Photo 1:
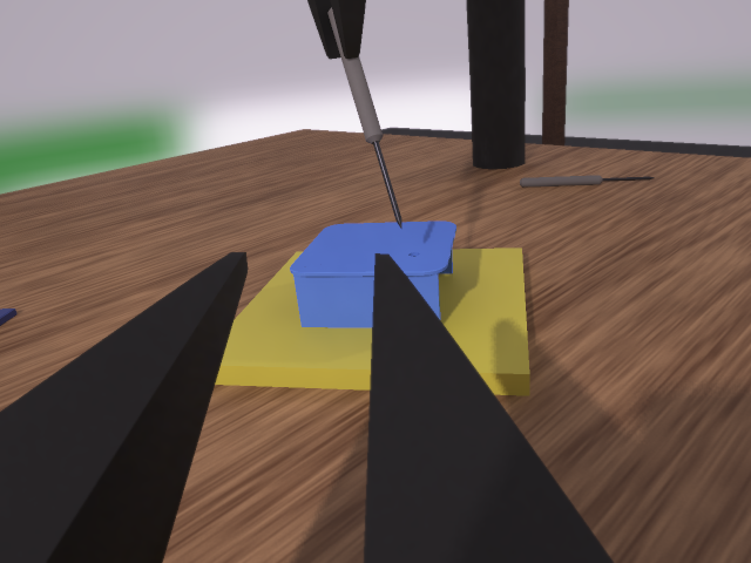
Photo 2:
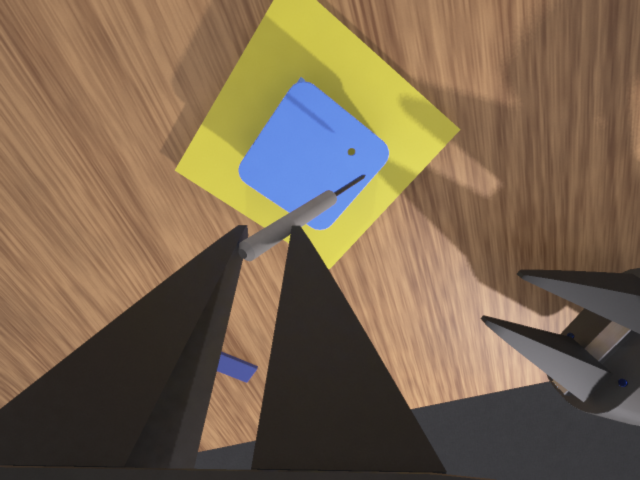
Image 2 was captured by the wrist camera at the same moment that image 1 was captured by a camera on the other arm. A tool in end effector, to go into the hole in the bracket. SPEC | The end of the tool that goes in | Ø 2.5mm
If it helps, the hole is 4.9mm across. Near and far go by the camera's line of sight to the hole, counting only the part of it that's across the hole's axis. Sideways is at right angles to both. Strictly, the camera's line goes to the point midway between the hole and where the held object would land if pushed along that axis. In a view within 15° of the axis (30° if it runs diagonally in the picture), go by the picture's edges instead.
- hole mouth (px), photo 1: (414, 254)
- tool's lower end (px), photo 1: (401, 228)
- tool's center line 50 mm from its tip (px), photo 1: (368, 118)
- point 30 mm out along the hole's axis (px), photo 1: (409, 187)
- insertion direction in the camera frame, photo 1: [0.09, 0.92, 0.38]
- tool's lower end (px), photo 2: (365, 174)
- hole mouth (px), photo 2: (351, 152)
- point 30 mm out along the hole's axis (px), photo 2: (356, 168)
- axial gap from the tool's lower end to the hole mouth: 0.0153 m
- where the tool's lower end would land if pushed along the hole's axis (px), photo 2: (362, 166)
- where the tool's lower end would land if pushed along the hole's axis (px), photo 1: (404, 263)

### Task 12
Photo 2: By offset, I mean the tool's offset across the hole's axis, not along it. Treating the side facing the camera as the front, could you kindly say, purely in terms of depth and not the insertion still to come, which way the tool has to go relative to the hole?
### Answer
Toward the front

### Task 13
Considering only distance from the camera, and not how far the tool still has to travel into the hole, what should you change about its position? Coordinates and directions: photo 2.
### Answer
Move it closer to the camera

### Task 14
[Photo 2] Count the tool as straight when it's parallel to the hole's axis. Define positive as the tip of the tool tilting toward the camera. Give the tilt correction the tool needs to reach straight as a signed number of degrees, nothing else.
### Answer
14

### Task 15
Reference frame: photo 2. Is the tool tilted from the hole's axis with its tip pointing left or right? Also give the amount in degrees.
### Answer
right, 28 degrees
